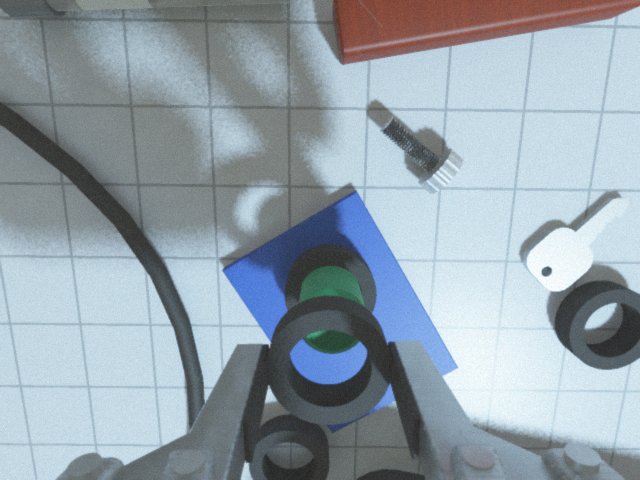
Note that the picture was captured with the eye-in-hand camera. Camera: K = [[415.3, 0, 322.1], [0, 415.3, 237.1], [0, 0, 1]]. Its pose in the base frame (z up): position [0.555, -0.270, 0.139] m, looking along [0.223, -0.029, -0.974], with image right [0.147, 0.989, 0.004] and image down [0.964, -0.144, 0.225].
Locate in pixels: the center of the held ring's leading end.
[328, 349]
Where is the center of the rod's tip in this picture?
[332, 324]
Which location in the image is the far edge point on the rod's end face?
[333, 350]
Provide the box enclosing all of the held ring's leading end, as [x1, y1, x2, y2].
[270, 295, 385, 400]
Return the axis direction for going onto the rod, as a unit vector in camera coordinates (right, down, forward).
[0.00, -0.22, 0.97]
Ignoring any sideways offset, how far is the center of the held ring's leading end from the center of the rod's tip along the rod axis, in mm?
6 mm
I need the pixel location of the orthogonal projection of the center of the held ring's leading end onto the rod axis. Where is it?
[332, 335]
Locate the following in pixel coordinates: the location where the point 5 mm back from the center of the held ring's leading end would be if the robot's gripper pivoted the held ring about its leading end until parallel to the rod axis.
[328, 359]
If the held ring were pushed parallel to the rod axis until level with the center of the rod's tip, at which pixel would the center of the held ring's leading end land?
[328, 338]
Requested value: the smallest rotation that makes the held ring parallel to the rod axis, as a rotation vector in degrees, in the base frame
[0, 0, 0]
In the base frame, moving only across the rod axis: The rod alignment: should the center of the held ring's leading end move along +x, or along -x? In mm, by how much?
-x, 4 mm
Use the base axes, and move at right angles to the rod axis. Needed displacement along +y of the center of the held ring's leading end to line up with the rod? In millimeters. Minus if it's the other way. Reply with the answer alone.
+2
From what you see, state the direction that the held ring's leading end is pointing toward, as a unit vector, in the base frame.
[0.00, 0.00, -1.00]
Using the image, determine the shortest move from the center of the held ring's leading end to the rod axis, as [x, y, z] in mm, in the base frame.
[-3.7, 1.7, 0.0]
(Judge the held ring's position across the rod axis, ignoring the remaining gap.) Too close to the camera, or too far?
Too far.
